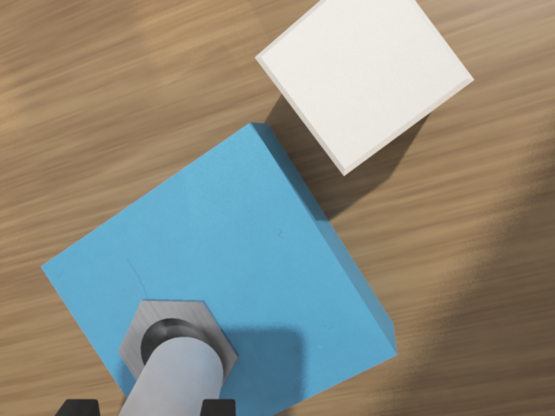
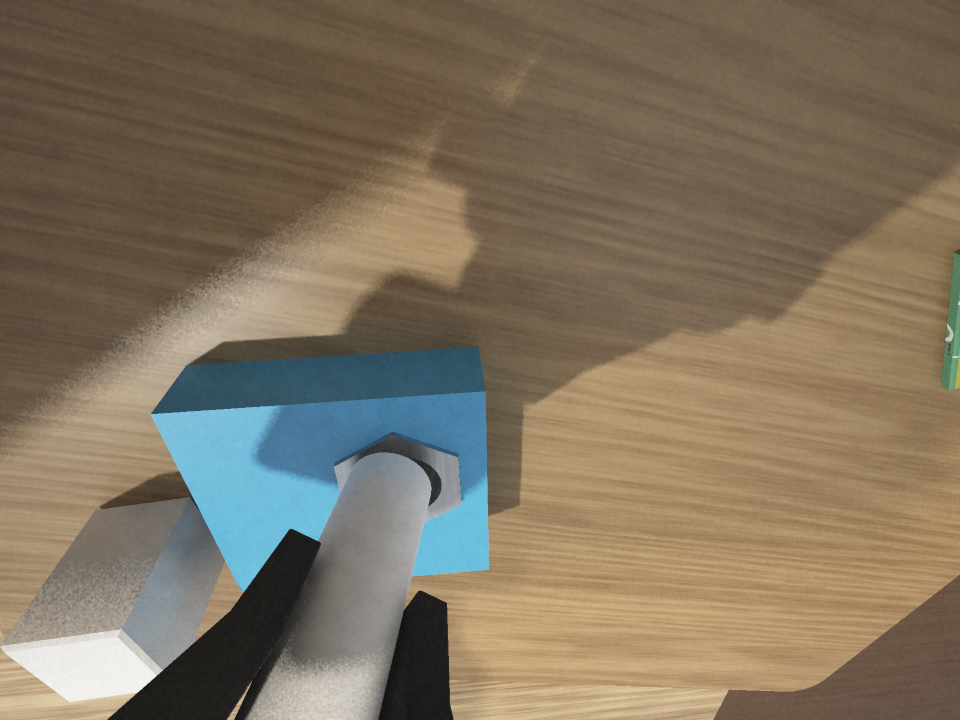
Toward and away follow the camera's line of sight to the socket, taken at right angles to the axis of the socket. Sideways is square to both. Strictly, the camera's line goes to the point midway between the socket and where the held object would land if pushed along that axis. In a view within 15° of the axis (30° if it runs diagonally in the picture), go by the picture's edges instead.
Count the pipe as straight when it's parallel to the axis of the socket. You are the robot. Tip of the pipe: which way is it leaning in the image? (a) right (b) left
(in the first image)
b
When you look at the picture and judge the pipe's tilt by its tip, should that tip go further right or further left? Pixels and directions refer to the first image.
The tip should go further right.
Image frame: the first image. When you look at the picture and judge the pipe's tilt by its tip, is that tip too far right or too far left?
The tip is too far left.
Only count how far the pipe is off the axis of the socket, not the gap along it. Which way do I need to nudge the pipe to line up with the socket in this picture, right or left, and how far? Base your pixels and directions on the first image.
Left, 6 mm
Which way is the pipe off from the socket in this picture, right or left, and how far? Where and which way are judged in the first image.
Right, 6 mm
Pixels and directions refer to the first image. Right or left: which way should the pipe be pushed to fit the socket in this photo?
It should be pushed to the left.
